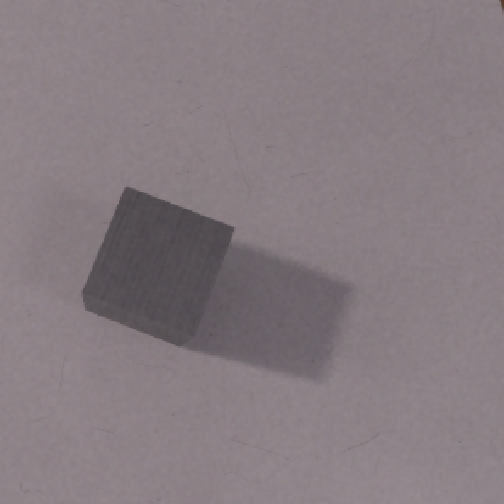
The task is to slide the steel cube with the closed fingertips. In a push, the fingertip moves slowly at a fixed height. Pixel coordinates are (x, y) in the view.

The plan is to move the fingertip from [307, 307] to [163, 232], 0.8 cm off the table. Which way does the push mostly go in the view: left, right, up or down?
left

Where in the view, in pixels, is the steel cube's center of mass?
[154, 271]

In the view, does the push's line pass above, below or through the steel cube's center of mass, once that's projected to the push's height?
Above it

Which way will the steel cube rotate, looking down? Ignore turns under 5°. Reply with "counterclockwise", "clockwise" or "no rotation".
counterclockwise
